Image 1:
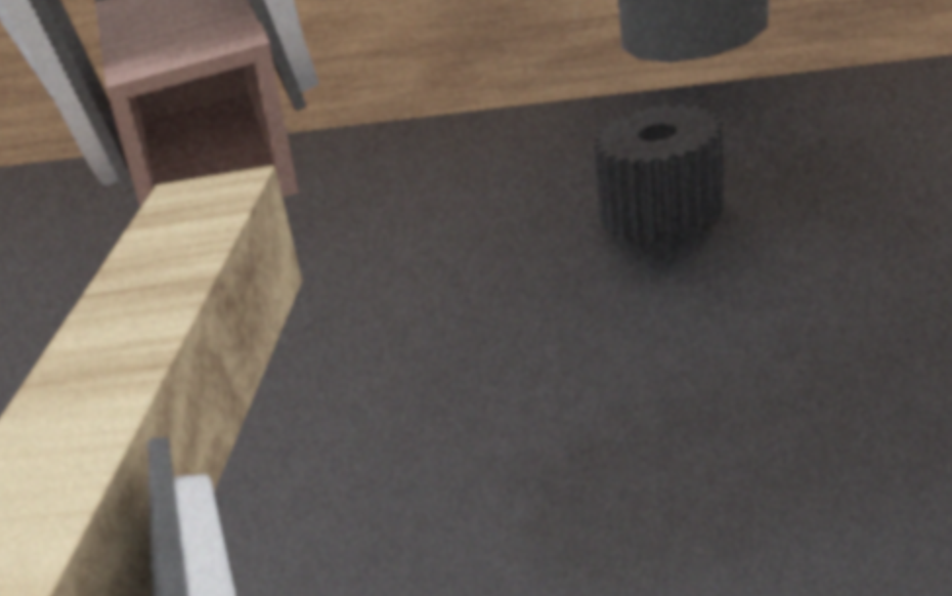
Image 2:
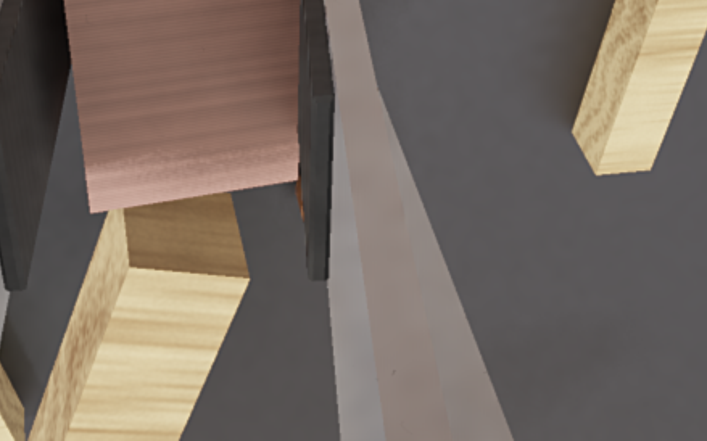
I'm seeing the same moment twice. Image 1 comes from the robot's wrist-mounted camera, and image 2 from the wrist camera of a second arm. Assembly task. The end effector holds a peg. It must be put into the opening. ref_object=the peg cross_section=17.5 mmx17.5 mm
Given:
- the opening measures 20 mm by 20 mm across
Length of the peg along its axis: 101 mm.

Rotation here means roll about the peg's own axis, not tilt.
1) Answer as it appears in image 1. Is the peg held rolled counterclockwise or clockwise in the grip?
counterclockwise
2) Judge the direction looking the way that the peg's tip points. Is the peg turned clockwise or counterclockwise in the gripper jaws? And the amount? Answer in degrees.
counterclockwise, 15.6°
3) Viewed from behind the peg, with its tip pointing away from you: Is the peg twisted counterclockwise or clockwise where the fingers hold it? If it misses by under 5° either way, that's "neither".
counterclockwise
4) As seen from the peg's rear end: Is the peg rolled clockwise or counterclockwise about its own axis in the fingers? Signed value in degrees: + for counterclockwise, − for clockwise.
15.6
